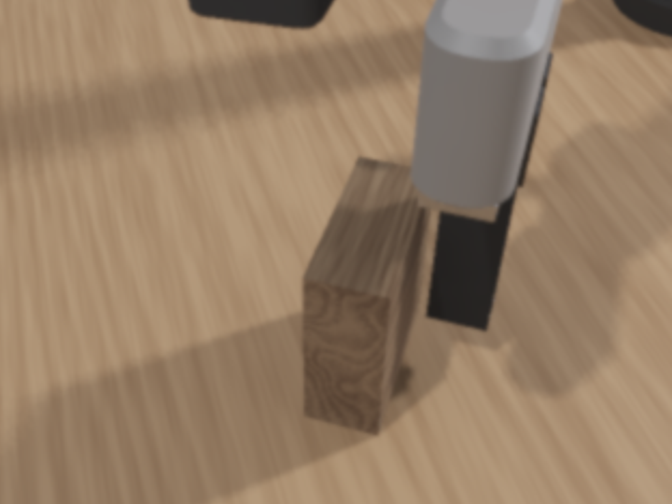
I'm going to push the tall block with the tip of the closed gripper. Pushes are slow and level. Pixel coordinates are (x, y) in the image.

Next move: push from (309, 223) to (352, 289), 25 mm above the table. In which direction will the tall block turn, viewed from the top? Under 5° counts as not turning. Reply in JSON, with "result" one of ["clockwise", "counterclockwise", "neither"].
{"result": "clockwise"}
